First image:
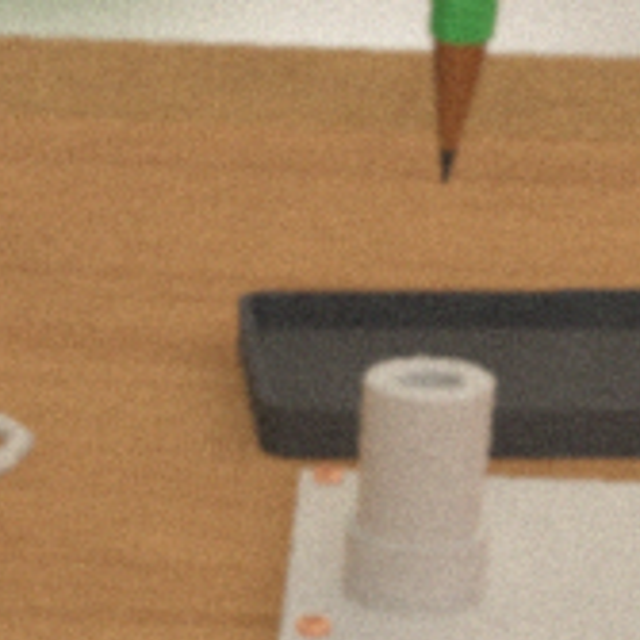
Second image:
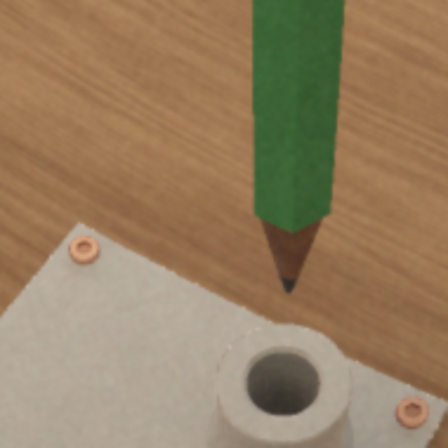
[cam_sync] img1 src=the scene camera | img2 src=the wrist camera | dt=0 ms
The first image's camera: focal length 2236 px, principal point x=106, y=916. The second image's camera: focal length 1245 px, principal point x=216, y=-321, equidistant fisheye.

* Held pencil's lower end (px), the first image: x=444, y=183
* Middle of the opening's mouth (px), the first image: x=429, y=377
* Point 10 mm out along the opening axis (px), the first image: x=433, y=319
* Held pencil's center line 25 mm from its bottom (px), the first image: x=462, y=21
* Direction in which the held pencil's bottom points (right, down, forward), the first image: [-0.03, 0.83, 0.56]
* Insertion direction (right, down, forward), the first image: [0.00, 0.86, 0.52]
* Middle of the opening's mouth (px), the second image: x=283, y=382
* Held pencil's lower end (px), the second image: x=288, y=290
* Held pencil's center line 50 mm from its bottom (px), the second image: x=295, y=53
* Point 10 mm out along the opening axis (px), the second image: x=284, y=357
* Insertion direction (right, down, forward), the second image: [0.02, 0.83, 0.56]
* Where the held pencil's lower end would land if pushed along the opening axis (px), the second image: x=283, y=381
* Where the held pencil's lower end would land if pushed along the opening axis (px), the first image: x=429, y=378
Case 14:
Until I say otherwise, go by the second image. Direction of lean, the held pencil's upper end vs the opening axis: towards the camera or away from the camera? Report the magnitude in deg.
Away, 3 deg
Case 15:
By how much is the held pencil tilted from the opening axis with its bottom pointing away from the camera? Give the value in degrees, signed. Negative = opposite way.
-3
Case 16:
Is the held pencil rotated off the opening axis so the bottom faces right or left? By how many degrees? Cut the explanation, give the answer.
Right, 1 deg
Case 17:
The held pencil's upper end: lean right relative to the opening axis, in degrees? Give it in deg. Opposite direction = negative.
-1
